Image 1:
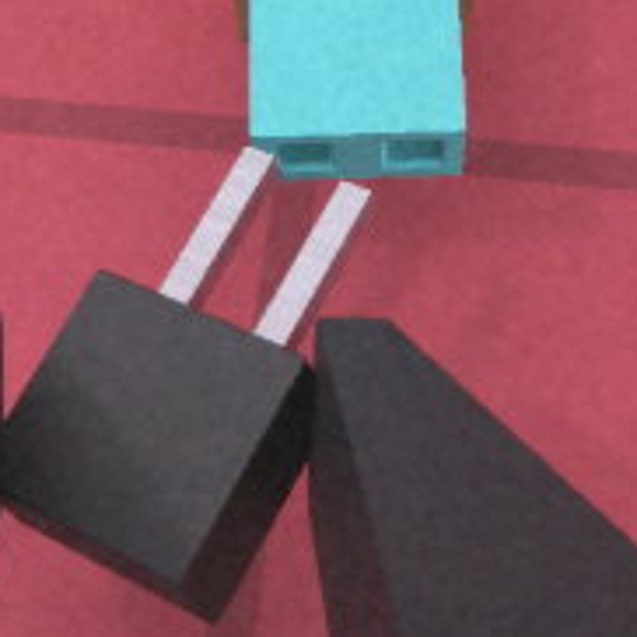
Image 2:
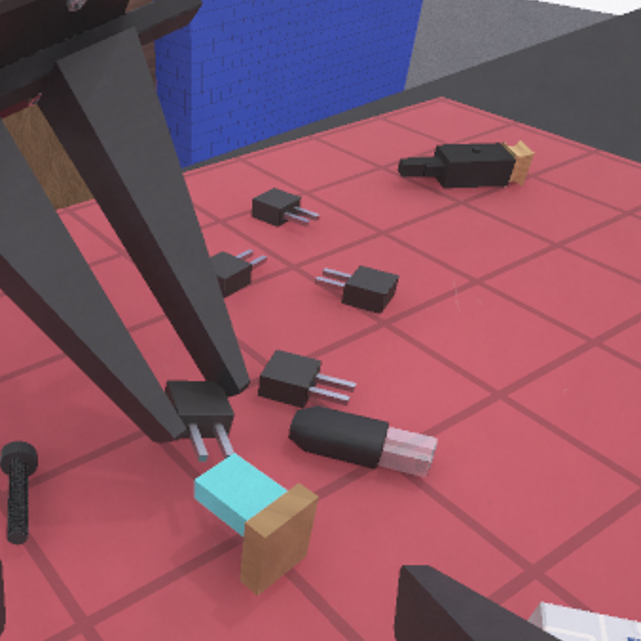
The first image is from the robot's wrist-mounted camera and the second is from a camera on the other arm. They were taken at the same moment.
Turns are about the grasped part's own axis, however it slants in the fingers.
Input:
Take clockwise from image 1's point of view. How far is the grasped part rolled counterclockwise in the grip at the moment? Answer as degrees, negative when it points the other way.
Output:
20
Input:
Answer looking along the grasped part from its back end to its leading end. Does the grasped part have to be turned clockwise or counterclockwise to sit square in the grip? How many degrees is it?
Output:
20° clockwise
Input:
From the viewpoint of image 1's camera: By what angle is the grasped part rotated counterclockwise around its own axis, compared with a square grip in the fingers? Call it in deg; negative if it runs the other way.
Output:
20
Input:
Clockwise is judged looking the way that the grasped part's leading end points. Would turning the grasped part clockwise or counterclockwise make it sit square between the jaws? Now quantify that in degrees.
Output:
20° clockwise
